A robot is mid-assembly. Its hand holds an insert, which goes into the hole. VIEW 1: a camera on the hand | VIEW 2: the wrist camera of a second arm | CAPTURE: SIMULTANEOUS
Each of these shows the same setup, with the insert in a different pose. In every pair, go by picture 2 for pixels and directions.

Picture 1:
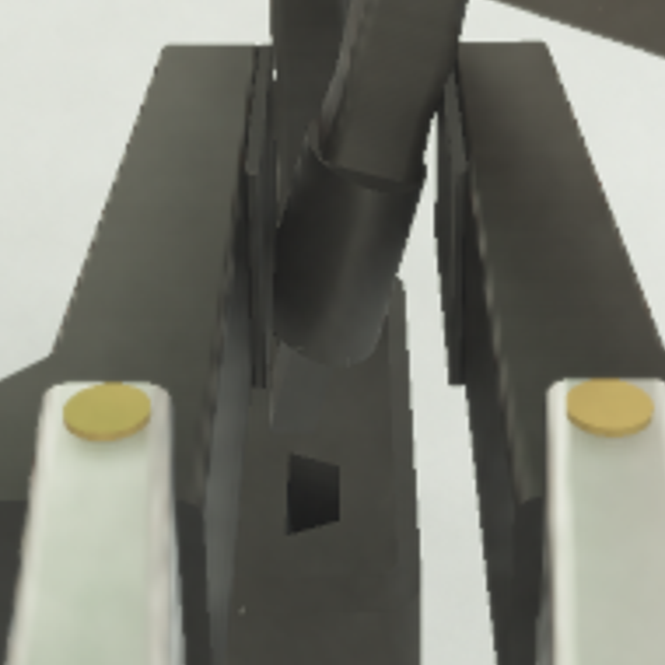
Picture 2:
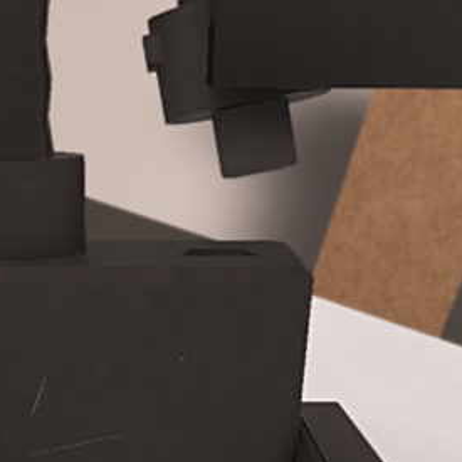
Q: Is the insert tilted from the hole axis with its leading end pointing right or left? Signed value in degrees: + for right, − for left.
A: +13

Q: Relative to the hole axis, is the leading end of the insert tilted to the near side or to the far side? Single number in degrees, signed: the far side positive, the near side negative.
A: -15

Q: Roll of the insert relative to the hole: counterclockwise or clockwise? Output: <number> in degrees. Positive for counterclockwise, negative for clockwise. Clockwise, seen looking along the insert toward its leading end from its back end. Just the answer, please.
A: +1

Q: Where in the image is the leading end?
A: [257, 173]

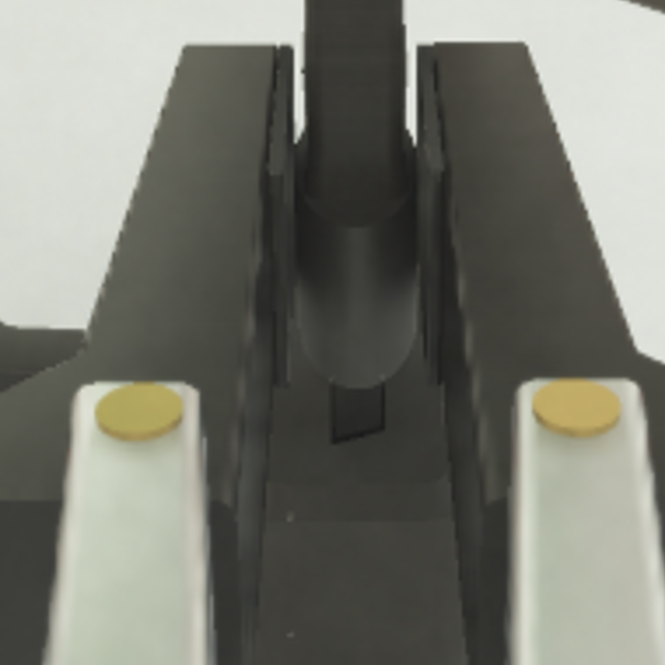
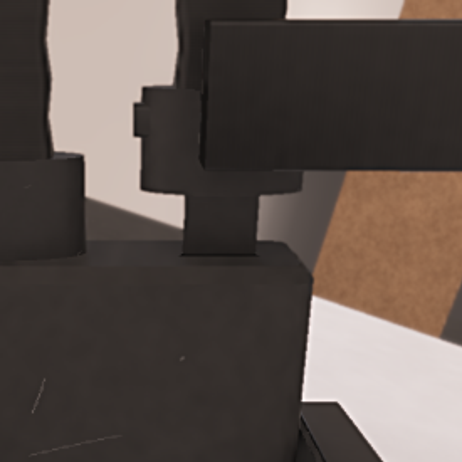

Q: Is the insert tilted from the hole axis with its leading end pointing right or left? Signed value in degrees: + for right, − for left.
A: 0

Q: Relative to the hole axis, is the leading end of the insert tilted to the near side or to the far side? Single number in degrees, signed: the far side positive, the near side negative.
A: 0

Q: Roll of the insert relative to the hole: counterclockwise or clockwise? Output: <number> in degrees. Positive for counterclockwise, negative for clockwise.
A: 0

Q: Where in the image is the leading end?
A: [217, 251]

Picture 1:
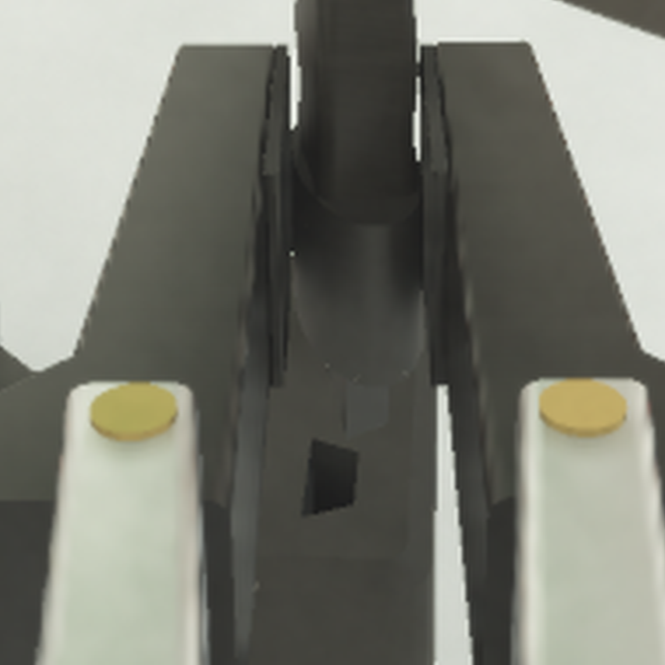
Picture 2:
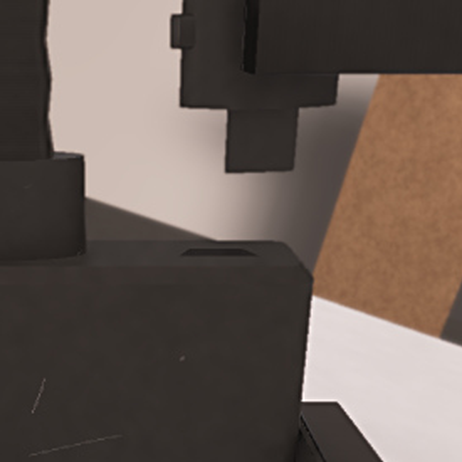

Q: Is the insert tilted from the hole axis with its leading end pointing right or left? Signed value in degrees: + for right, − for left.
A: 0

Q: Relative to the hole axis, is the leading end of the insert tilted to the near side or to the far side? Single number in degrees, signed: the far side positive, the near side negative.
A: 0

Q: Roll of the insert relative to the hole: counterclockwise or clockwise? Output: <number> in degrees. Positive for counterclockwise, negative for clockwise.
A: +13

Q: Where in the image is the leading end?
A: [254, 170]
